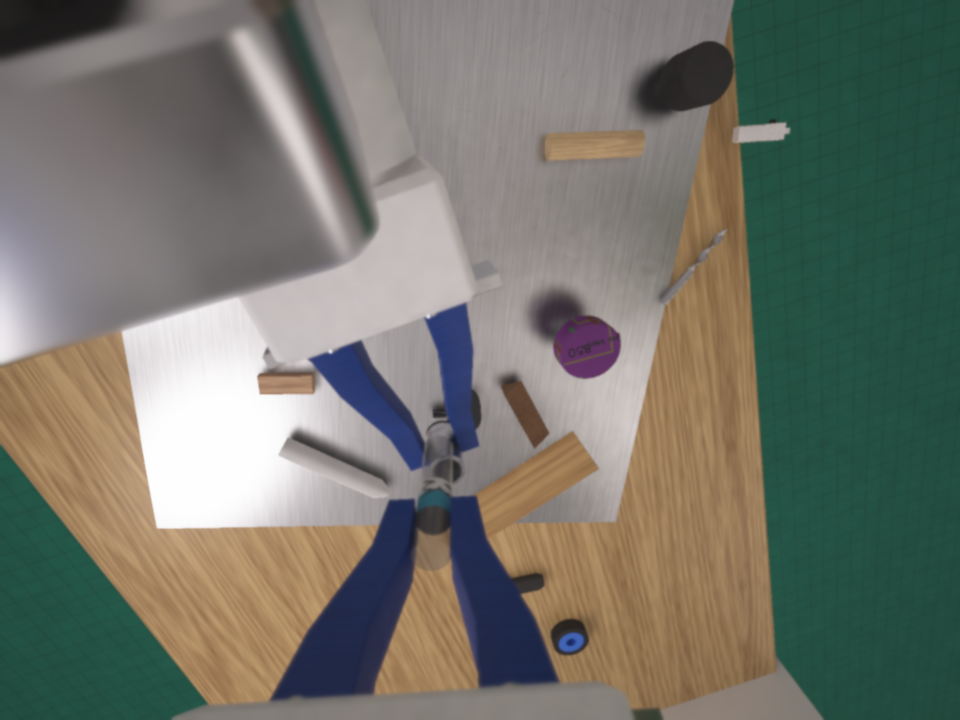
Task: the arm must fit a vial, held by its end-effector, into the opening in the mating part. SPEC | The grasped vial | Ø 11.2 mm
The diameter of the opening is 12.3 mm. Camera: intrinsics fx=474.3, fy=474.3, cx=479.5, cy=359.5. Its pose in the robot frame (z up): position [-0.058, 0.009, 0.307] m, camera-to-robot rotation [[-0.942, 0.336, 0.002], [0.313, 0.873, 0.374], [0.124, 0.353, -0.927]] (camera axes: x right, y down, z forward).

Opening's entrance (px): x=447, y=471
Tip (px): x=438, y=446
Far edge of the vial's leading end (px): x=440, y=457
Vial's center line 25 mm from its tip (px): x=436, y=484
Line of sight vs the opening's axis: 36°
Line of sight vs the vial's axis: 31°
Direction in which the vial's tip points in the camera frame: [-0.04, -0.35, 0.94]
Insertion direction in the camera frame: [-0.15, -0.38, 0.91]
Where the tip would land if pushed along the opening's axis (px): x=438, y=441
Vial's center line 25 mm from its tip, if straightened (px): x=443, y=485
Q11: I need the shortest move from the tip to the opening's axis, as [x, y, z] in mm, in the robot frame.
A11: [1.4, 14.9, -0.5]
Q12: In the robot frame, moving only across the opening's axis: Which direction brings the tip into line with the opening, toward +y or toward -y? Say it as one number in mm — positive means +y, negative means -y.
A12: 14.9
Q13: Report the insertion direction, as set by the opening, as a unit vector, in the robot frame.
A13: [0.01, -0.03, -1.00]
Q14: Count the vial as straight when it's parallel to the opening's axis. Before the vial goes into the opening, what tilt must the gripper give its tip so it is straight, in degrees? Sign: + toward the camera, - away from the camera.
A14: +3°
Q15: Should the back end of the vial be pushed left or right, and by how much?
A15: Right, 6°
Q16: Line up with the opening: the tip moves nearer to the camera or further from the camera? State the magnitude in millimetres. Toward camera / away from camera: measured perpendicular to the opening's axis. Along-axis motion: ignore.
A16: 14.8 mm further
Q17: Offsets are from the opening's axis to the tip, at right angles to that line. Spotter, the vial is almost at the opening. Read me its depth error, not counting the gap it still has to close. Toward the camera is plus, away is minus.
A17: +14.8 mm
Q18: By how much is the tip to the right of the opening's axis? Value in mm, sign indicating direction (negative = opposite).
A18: -2.1
